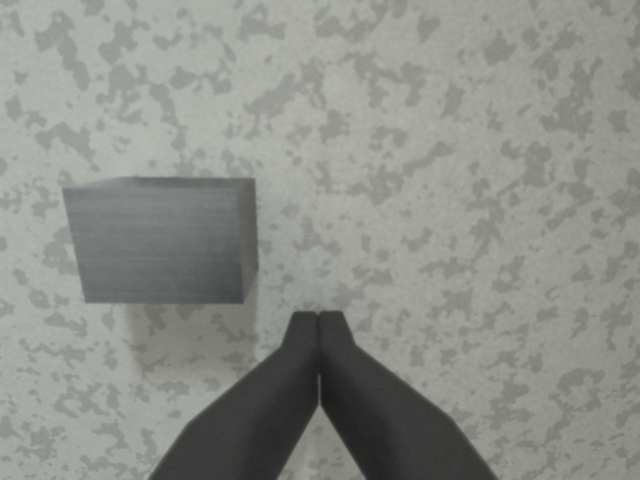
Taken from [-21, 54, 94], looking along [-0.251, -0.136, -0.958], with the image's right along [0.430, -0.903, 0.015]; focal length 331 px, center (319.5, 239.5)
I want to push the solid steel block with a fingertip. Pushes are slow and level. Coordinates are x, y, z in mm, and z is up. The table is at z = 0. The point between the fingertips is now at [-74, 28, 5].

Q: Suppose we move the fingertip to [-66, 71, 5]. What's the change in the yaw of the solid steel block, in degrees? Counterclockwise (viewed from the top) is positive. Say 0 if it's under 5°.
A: 0

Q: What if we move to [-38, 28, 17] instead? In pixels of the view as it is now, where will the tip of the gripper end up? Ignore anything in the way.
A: [381, 253]

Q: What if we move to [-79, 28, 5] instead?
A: [312, 352]

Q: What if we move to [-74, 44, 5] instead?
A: [268, 321]
